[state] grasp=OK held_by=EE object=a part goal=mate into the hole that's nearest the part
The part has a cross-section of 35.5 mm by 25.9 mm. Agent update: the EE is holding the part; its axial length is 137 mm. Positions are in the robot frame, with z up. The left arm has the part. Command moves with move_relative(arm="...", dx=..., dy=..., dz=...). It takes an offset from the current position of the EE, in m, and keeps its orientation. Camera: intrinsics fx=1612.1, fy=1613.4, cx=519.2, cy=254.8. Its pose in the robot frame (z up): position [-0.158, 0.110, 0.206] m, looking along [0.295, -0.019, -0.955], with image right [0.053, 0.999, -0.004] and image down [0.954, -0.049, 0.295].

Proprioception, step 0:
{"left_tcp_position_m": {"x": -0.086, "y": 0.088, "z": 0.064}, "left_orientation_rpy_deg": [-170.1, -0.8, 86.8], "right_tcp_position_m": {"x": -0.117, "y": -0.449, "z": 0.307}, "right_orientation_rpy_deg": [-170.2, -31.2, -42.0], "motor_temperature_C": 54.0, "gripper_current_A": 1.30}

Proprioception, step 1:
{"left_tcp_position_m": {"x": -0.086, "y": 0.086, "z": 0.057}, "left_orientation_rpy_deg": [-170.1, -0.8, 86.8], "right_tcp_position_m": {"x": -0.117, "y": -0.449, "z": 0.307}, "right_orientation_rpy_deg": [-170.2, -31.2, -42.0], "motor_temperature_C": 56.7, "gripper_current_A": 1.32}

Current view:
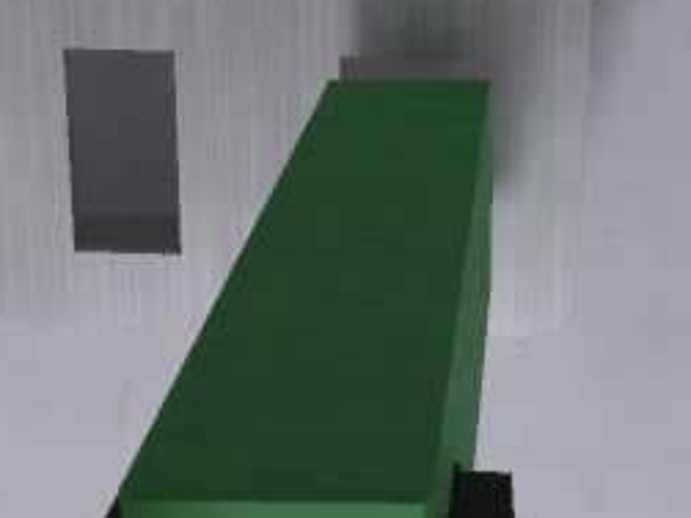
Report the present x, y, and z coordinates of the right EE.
{"x": -0.117, "y": -0.449, "z": 0.307}

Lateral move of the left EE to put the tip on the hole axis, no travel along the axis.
move_relative(arm="left", dx=0.000, dy=0.000, dz=0.000)

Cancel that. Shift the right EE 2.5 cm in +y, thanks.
move_relative(arm="right", dx=0.000, dy=0.025, dz=0.000)

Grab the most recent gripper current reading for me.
1.32 A
